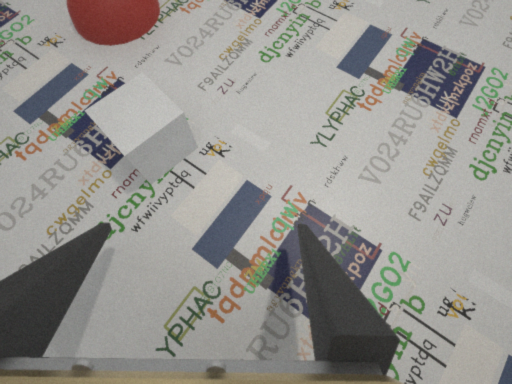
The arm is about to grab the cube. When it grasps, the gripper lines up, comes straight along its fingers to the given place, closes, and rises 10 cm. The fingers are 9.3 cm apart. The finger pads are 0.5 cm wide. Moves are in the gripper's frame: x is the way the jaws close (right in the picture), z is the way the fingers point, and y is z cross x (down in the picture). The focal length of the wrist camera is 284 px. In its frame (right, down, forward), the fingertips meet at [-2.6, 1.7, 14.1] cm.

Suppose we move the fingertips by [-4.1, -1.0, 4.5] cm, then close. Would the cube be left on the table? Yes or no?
Yes

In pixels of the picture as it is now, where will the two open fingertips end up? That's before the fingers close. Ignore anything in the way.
[74, 169] and [223, 169]

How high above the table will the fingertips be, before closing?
0.8 cm
